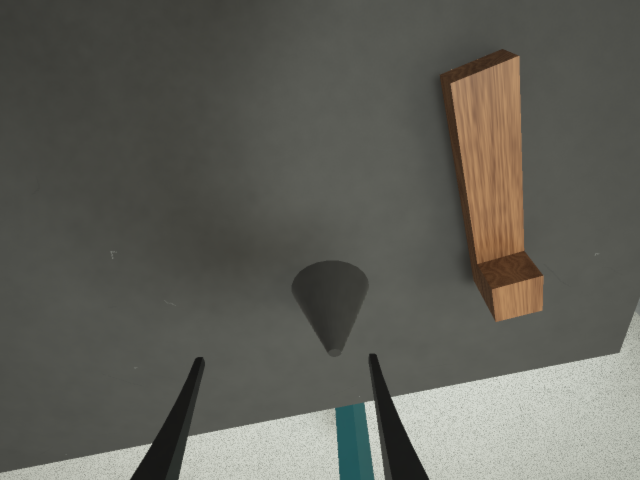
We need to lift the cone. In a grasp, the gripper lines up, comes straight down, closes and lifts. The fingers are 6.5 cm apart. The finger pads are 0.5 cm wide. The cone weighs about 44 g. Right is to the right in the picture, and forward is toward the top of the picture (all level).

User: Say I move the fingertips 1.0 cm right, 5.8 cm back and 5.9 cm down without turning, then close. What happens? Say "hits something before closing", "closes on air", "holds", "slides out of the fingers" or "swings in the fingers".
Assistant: holds

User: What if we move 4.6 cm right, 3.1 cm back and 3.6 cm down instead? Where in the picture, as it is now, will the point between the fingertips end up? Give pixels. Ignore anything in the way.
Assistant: (378, 328)

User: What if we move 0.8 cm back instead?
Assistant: (288, 369)

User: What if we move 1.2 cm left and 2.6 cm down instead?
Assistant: (263, 307)

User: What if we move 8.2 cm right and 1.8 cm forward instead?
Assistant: (507, 324)
